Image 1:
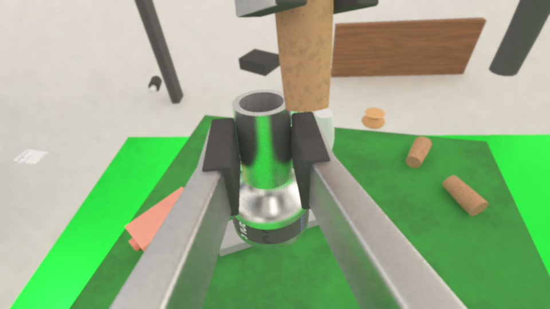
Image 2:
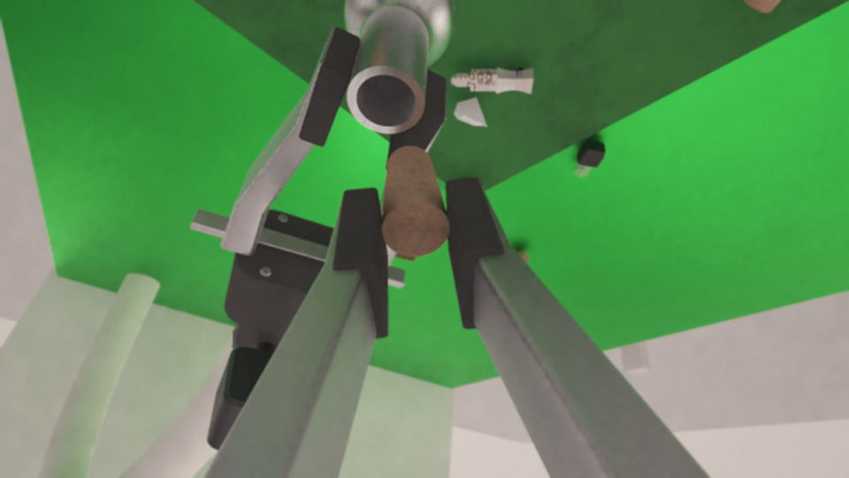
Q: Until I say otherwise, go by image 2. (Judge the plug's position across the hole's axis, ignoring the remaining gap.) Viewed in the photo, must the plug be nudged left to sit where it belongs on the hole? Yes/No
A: Yes

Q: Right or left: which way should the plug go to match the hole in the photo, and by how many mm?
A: Left, 10.1 mm

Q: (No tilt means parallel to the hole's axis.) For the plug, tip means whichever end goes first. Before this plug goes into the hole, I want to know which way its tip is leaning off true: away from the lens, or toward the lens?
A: Away from the lens

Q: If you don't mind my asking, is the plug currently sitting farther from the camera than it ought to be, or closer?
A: farther

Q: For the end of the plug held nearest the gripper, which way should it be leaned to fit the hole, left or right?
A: left
